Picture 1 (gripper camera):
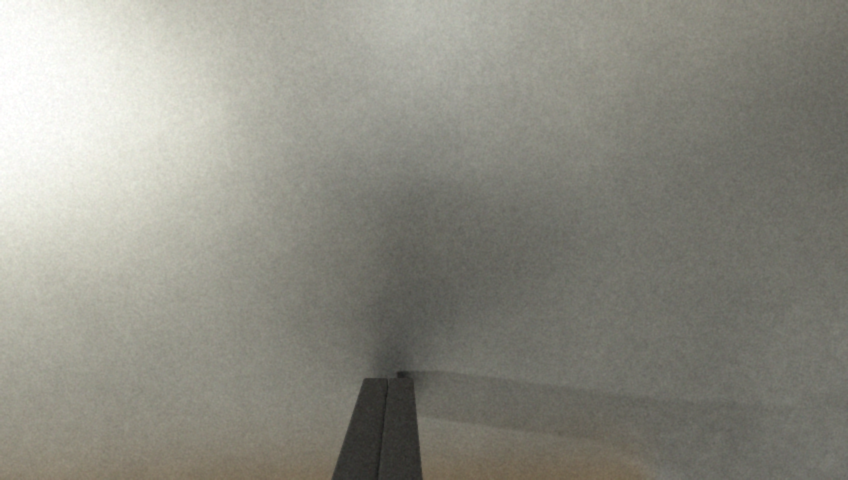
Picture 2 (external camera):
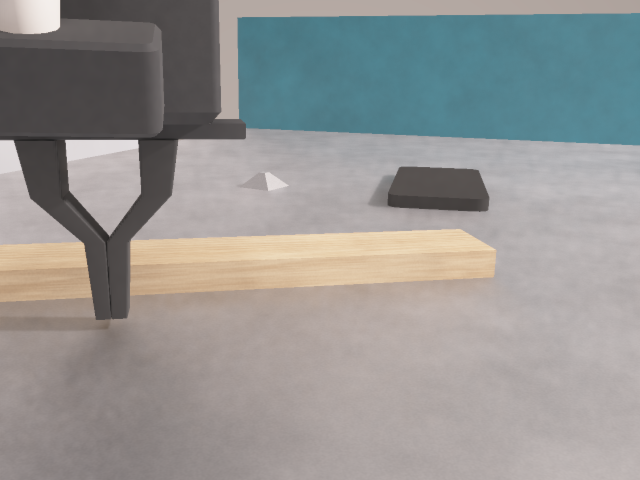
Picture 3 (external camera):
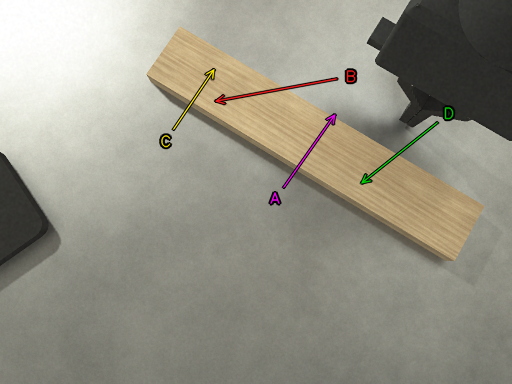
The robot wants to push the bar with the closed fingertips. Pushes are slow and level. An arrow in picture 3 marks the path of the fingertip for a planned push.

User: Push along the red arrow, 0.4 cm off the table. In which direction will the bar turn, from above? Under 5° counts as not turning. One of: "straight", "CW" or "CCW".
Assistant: CCW
